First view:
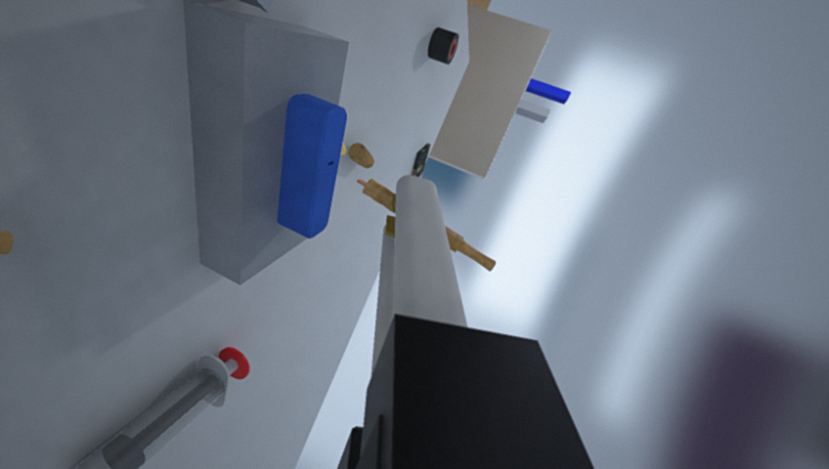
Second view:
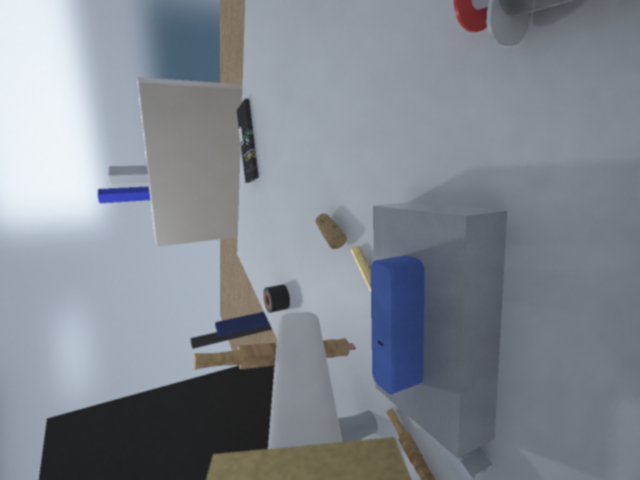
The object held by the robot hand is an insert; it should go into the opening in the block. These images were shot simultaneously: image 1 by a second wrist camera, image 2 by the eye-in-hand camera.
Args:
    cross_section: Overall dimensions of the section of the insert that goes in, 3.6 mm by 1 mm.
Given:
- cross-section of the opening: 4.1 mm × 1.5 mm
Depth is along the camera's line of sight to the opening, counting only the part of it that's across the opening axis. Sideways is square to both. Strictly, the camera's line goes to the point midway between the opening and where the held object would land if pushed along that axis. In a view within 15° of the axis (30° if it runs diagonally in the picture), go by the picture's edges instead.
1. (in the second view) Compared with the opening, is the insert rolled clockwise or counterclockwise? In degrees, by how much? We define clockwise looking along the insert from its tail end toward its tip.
Unclear from this view: somewhere between 30° clockwise and 3° counterclockwise. I'd look again from closer, or from another side.

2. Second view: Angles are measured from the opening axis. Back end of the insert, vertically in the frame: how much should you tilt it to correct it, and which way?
9°, down

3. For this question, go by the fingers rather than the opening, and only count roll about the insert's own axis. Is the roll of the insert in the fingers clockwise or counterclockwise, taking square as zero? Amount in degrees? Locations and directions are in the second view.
Hard to tell from this view: somewhere between 30° clockwise and 2° counterclockwise. A closer look or another angle would help.

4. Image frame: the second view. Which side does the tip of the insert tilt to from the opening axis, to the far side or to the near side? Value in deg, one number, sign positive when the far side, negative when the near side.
5
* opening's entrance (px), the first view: (330, 163)
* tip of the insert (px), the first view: (358, 180)
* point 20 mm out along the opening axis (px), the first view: (371, 181)
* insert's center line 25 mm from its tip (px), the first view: (407, 211)
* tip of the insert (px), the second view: (354, 346)
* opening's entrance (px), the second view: (380, 343)
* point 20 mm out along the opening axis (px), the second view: (342, 354)
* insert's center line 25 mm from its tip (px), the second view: (302, 351)
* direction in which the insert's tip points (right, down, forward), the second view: [0.89, 0.05, 0.46]
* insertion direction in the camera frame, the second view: [0.89, -0.12, 0.44]
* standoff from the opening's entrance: 14 mm
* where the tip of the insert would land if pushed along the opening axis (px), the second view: (379, 338)
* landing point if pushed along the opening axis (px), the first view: (330, 167)
